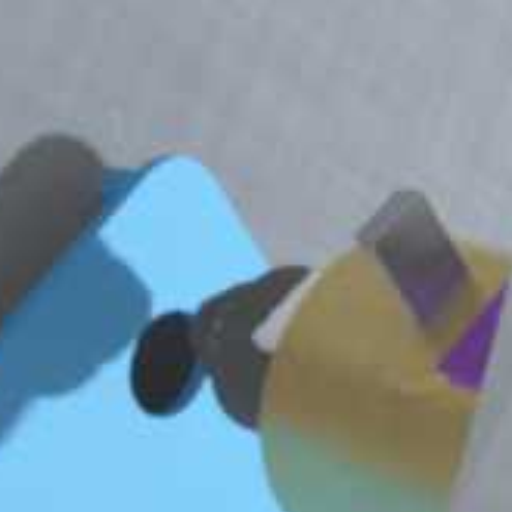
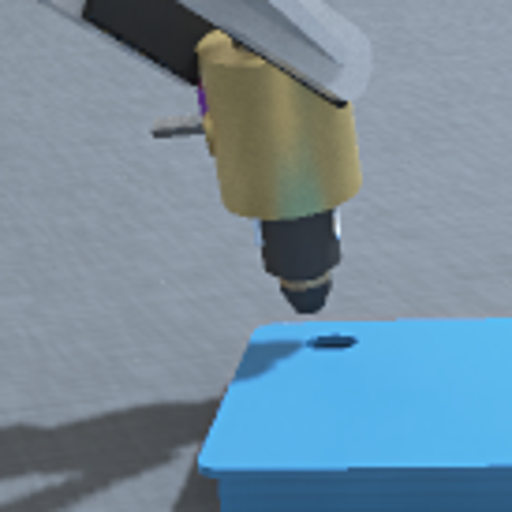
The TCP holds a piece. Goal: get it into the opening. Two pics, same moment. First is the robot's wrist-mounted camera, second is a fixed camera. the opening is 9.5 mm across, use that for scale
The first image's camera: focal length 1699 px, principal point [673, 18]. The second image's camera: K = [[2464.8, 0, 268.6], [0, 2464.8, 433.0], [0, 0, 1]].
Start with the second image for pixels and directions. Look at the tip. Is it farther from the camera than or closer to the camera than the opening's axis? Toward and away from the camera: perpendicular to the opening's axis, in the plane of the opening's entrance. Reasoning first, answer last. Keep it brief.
The second image: tip at [309, 307], opening at [331, 342]
The first image: tip at [215, 324], opening at [170, 363]
Let g be the gap along the axis, d the offset away from the second image's camera, and s the offset to the right in the second image
s ≈ -3.6 mm
In the second image it looks 6.4 mm out along the axis: 0.96 g + 0.28 d = 6.4
In the first image it looks -3.8 mm across the axis (down is positive): -0.89 d + 0.45 s = -3.8
Solving: g = 6.0 mm, d = 2.4 mm
=> Farther
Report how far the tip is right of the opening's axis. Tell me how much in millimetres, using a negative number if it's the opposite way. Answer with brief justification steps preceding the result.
Tip at [309, 307], opening at [331, 342]
Gap along the axis ≈ 5.9 mm
Pushed straight in, it lands at [311, 339]
Its miss has a component of 20.2 px left
Scale that way ≈ 5.59 px/mm
Offset = 20.2 / 5.59 = 3.6 mm
=> -3.6
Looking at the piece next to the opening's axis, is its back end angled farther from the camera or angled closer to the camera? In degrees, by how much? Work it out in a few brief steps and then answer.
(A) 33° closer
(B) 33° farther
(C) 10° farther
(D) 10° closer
If it were straight, the piece would be seen about 75° from end-on
It's seen about 65° from end-on
Its back end leans 75 - 65 = 10° closer to the camera, so its tip points farther from the camera
=> D
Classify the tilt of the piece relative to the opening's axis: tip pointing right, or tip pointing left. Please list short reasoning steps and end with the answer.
Tip at [309, 307]
30 mm back along its center line: [286, 152]
If it were straight, that would be at [301, 142]
The difference has a component of 15.3 px left
At about 5.75 px/mm, that's 15.3 / 5.75 = 2.7 mm
Its back end leans asin(2.7 / 30) = 5° that way, so its tip points right
=> Right
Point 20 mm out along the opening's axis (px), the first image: [349, 395]
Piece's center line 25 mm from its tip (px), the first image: [411, 394]
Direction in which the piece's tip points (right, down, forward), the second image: [0.14, 0.87, 0.47]
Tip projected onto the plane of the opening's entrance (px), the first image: [164, 316]
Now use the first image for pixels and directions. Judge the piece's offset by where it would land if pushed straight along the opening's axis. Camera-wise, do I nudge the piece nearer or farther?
farther
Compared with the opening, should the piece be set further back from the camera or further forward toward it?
Further back
